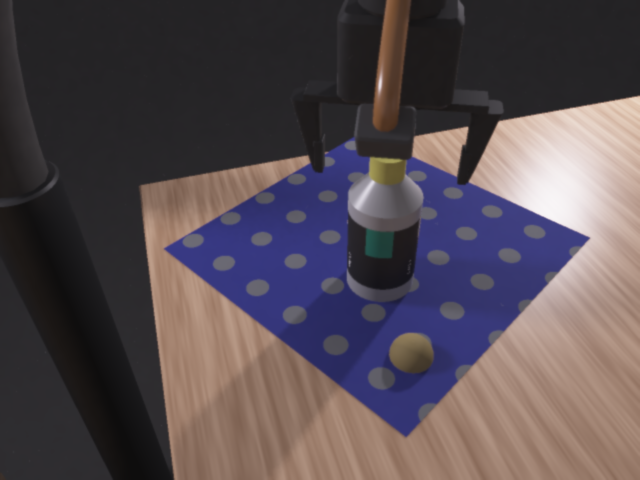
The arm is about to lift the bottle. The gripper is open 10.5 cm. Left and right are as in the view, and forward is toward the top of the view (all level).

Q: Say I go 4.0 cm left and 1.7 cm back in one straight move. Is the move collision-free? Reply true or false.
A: true
